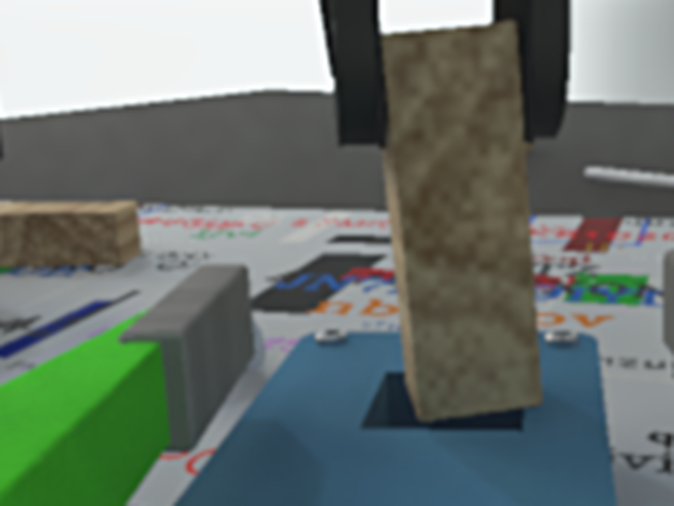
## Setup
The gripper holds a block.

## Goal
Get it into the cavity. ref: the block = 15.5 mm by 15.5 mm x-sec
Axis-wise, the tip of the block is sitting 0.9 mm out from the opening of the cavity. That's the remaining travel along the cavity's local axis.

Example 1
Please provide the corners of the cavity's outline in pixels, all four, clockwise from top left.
x=385, y=371, x=527, y=372, x=522, y=431, x=359, y=428

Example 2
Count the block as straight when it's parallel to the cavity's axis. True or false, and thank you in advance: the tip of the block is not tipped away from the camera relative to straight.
True

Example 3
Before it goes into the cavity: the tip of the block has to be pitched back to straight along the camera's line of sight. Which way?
Away from the lens

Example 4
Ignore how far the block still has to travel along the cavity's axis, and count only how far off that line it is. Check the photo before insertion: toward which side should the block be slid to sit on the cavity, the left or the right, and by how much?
The left, 3 mm

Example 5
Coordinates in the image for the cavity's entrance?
x=448, y=398

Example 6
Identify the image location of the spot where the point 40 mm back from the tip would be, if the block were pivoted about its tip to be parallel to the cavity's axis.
x=463, y=84

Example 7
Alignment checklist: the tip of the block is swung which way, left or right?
right

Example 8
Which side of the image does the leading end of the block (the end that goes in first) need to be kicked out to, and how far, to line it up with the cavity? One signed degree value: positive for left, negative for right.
3°

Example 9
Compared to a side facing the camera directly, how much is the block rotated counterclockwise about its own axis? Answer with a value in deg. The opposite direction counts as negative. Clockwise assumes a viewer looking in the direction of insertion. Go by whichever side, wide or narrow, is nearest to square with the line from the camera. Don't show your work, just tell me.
8

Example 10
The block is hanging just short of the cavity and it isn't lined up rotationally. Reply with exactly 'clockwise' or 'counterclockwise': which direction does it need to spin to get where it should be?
clockwise

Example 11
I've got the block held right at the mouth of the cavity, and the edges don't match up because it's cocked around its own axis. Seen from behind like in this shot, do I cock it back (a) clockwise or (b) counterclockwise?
a

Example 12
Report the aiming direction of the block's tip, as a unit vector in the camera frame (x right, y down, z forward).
[0.09, 0.97, 0.22]

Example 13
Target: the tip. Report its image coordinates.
x=471, y=394

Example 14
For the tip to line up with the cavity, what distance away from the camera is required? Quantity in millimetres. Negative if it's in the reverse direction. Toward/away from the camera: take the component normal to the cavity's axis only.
1

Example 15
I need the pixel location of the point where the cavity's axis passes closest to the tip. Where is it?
x=448, y=392
